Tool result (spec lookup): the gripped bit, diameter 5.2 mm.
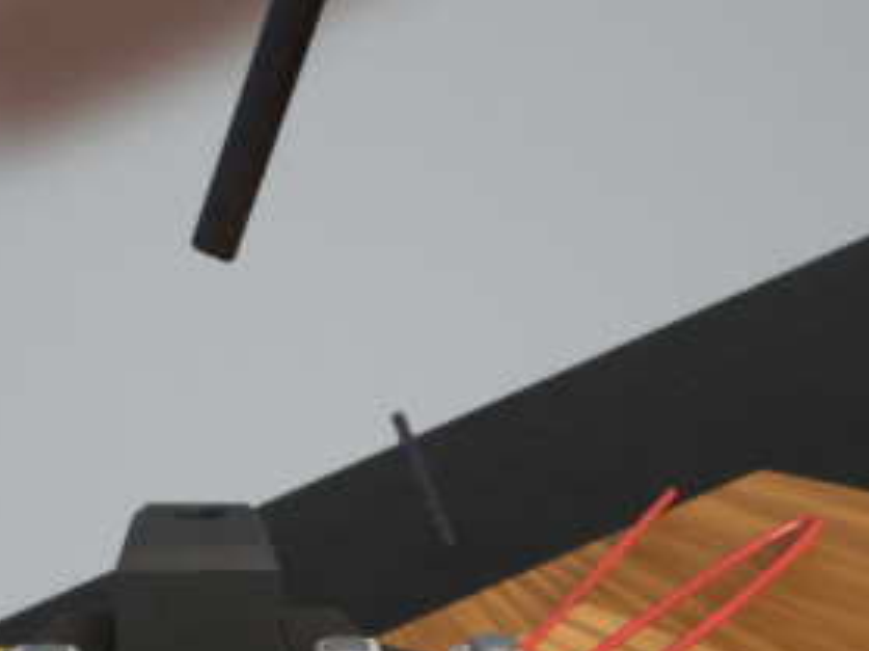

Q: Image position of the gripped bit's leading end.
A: (211, 255)

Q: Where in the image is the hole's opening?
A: (197, 512)

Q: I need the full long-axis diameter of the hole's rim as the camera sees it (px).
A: 51

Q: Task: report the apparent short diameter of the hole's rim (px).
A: 11

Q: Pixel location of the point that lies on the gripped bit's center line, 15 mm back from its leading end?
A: (258, 116)

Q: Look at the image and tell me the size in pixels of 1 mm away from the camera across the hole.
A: 1.8

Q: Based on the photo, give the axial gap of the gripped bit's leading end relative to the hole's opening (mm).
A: 29.0

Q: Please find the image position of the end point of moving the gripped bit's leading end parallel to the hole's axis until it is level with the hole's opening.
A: (213, 510)

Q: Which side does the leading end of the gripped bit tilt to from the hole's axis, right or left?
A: Left

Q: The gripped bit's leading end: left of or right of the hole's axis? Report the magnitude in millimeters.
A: 1.8 mm right

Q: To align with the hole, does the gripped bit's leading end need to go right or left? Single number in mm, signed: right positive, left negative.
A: -1.8
